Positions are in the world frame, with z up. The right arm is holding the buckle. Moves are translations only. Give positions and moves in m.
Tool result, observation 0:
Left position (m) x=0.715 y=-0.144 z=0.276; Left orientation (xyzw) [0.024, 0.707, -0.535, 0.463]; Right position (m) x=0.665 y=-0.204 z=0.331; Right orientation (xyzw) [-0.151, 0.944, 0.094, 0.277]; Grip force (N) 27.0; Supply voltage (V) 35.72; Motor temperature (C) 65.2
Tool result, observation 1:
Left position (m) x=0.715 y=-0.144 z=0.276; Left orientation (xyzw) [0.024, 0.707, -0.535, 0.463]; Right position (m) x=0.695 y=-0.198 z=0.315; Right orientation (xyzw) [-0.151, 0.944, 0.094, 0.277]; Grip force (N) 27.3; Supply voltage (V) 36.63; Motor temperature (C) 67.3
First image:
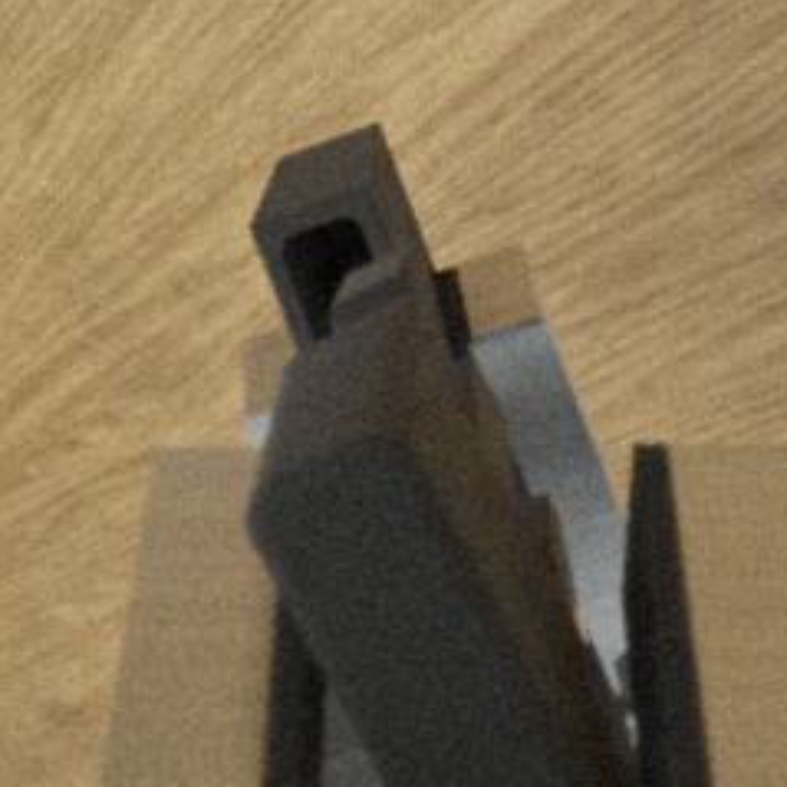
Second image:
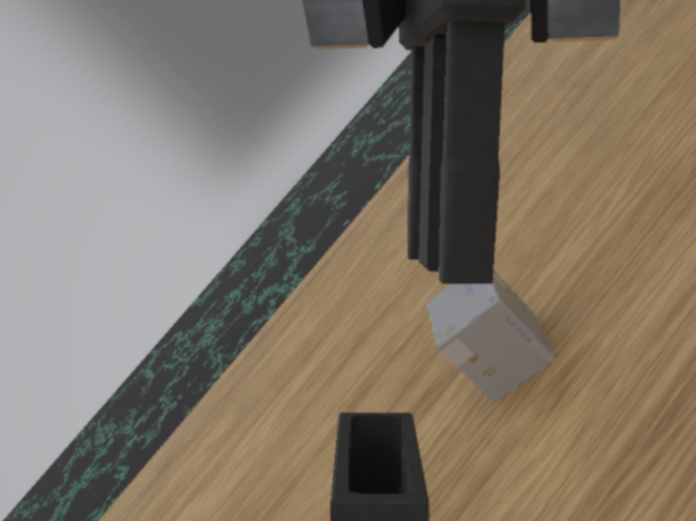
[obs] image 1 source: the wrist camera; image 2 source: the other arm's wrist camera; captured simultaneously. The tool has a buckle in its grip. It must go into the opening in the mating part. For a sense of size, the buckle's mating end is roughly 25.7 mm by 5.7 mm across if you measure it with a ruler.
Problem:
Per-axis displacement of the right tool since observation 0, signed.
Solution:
x=0.030 y=0.006 z=-0.016
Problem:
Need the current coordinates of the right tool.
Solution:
x=0.695 y=-0.198 z=0.315
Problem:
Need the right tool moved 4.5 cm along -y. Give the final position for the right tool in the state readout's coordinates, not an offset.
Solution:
x=0.695 y=-0.243 z=0.315
